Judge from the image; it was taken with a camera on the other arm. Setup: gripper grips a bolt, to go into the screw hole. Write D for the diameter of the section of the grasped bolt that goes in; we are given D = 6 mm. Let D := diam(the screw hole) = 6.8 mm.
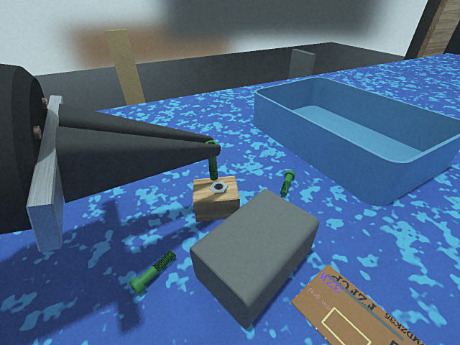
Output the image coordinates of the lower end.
(214, 178)
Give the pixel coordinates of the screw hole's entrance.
(218, 186)
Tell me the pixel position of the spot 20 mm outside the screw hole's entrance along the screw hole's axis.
(217, 164)
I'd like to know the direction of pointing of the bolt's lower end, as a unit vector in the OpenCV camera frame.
[0.02, 0.79, 0.62]
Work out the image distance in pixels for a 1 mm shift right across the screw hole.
1.3
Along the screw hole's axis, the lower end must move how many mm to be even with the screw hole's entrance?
8.5 mm
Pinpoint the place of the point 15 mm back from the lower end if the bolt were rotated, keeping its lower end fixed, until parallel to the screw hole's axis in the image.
(212, 161)
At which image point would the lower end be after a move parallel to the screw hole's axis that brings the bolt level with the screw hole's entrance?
(214, 187)
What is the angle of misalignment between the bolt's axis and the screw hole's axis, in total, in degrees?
0.0
